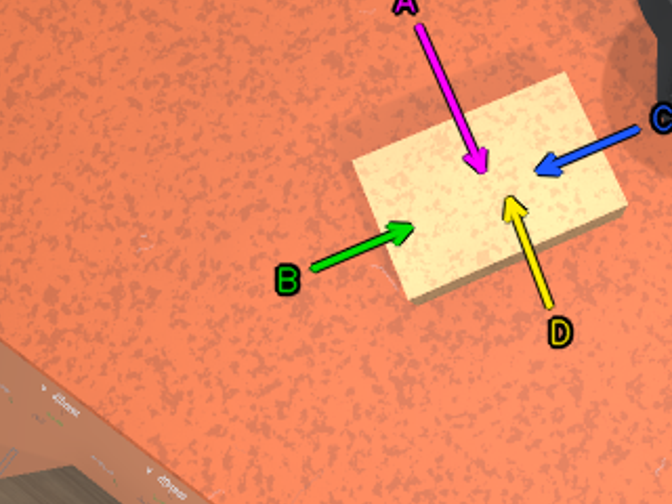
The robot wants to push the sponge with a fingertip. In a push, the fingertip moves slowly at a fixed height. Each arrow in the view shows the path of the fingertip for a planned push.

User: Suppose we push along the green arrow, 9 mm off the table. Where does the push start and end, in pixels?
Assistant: From (314, 268) to (409, 227)

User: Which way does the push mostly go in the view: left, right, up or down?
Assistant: right

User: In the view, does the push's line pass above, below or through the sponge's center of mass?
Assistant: Through it

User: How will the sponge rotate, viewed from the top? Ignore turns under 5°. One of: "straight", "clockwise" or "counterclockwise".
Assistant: straight
